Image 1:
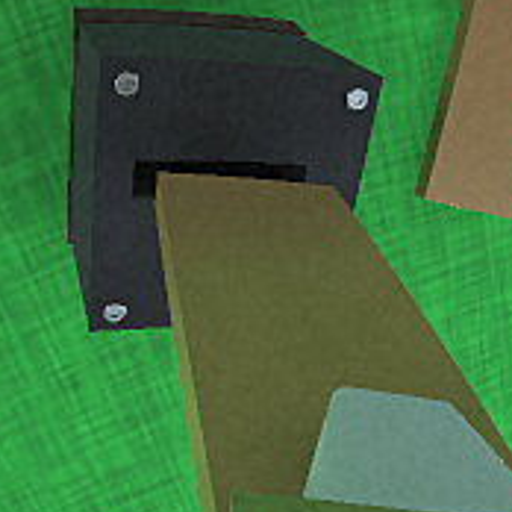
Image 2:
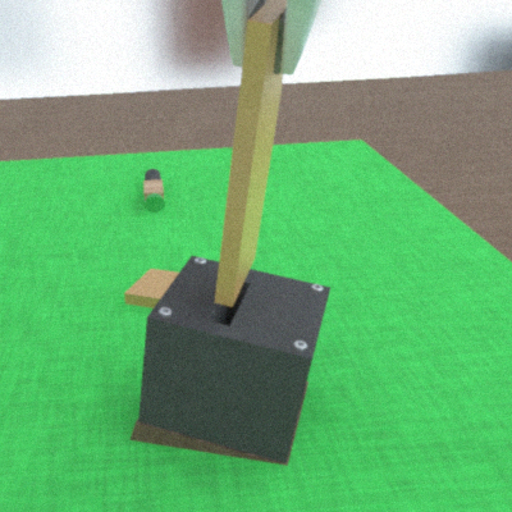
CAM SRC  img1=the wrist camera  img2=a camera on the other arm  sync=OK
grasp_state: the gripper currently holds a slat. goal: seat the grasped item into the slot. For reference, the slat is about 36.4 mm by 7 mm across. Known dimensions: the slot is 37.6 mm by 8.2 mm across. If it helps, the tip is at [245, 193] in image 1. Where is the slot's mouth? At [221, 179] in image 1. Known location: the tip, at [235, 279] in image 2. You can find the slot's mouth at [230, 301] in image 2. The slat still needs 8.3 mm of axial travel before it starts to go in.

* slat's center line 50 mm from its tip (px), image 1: [297, 313]
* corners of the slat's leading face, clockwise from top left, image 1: [157, 172], [333, 186], [327, 216], [154, 203]
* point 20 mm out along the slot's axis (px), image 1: [247, 214]
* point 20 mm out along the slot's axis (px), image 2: [238, 256]
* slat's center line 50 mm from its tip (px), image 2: [252, 162]
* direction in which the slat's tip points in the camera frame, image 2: [-0.07, 0.76, 0.65]
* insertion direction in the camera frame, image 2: [-0.11, 0.83, 0.55]
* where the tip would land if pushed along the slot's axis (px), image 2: [232, 297]
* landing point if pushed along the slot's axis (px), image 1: [234, 179]

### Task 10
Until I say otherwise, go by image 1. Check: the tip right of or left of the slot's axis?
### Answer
right

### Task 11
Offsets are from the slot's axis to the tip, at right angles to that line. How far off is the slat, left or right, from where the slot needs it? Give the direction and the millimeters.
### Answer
2.9 mm right

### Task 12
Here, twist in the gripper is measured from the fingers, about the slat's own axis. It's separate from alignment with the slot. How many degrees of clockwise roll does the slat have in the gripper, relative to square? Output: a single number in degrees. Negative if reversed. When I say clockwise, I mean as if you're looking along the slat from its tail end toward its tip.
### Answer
0

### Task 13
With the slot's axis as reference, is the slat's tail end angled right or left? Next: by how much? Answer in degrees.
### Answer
left, 7°
